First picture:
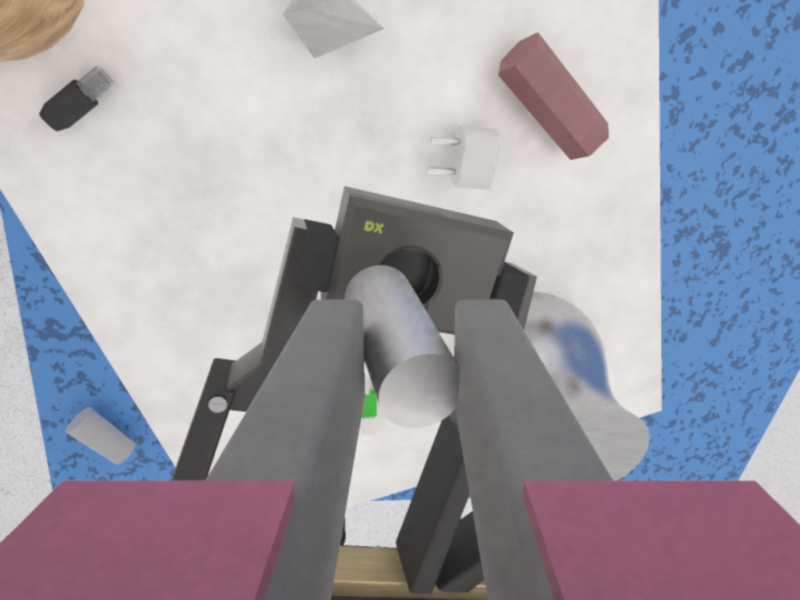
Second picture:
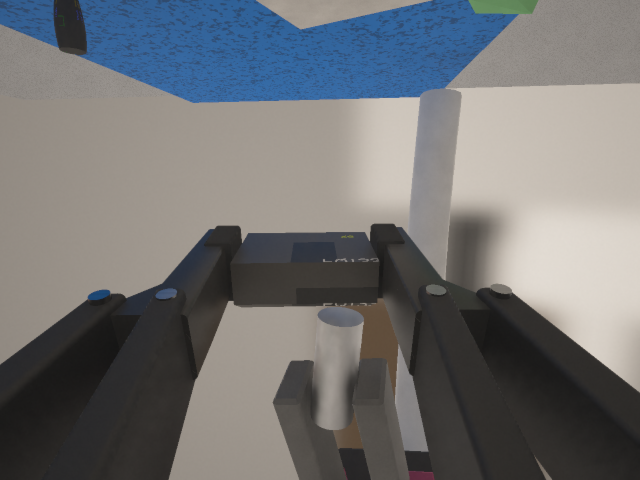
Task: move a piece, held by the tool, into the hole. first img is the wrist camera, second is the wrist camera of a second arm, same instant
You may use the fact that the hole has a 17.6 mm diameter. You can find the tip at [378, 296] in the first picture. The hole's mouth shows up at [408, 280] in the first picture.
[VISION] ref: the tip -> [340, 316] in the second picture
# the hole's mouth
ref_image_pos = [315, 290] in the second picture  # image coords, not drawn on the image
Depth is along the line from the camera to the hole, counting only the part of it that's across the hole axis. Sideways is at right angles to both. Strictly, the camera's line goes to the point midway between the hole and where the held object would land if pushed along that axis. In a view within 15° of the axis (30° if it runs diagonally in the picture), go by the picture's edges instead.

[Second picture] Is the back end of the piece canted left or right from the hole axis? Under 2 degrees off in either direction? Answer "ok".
Left
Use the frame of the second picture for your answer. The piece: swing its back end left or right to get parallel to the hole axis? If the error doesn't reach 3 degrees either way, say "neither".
Right
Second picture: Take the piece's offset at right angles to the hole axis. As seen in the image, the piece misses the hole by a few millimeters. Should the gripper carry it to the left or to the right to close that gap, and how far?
To the left, 9.3 mm
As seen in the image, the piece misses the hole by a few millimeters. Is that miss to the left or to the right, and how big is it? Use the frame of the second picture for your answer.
To the right, 9.3 mm
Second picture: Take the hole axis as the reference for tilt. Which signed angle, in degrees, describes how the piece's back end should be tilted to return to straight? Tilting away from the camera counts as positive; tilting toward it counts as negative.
+5°
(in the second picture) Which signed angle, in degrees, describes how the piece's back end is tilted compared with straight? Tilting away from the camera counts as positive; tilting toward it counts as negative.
-5°
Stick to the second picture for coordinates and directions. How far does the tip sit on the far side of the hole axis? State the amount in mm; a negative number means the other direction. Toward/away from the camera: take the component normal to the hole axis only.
-2.4
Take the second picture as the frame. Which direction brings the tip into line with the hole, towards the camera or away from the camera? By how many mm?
Away, 2.4 mm
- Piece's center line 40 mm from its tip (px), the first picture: [421, 389]
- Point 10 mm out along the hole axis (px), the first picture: [416, 293]
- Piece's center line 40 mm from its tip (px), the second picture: [331, 412]
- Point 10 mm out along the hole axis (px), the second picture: [315, 314]
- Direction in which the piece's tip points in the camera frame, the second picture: [0.07, -0.97, -0.22]
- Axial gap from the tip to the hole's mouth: 9.3 mm
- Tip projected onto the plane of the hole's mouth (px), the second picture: [340, 293]
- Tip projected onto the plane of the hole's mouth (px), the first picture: [372, 283]
